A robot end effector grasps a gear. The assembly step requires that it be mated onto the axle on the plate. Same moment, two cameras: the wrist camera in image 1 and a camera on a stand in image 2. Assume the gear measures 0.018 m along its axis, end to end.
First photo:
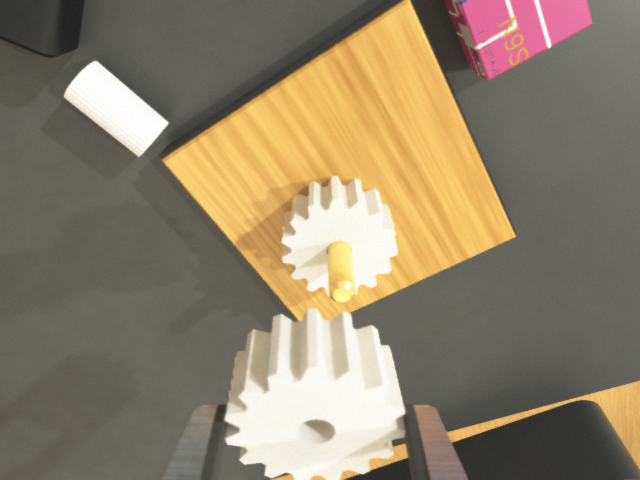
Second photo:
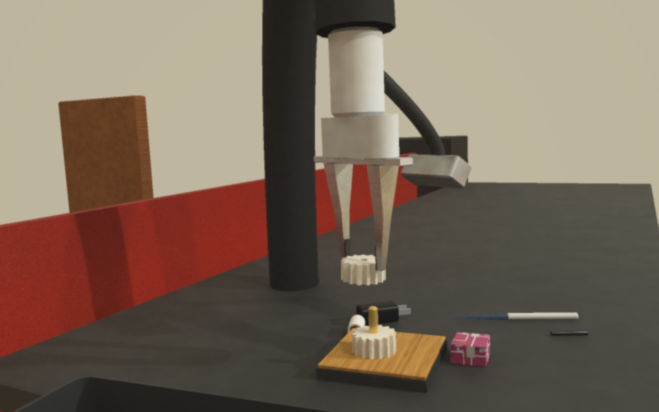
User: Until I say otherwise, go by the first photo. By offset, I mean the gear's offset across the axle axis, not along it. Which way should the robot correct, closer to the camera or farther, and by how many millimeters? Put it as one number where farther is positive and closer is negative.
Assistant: -3.2 mm

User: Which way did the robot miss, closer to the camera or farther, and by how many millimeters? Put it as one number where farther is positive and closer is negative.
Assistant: +3.2 mm

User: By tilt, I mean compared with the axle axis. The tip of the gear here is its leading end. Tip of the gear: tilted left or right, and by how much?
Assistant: Left by 2°

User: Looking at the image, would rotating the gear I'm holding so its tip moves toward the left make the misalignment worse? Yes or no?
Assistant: Yes

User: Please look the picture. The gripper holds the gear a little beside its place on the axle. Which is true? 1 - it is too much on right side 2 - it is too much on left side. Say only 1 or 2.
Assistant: 2

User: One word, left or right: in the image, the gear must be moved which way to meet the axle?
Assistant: right

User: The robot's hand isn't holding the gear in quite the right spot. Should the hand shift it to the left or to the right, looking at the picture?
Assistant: It should shift it to the right.
